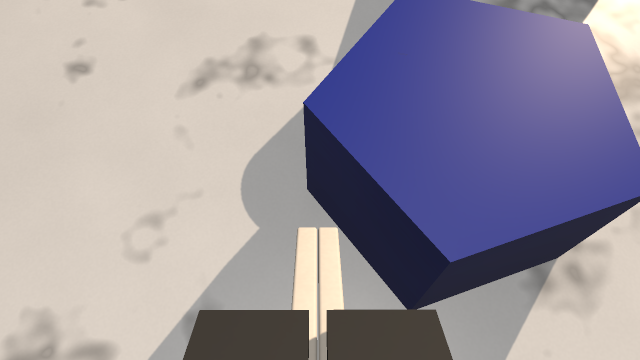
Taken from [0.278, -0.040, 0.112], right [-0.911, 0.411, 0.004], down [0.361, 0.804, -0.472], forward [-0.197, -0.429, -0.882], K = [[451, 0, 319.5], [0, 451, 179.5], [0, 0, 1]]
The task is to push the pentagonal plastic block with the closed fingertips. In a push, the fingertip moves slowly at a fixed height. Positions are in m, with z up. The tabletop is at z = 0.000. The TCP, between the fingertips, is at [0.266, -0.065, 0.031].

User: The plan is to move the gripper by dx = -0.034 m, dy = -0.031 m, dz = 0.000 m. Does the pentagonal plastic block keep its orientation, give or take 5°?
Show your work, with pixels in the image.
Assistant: The push goes from [317, 257] to [394, 82].
In the image, it goes mostly up.
The center of mass is at [453, 150]. Projected to the push's height, it's at [466, 124].
The push's line passes left of the center of mass.
Pushing up, left of the center of mass, turns it clockwise.
Answer: No
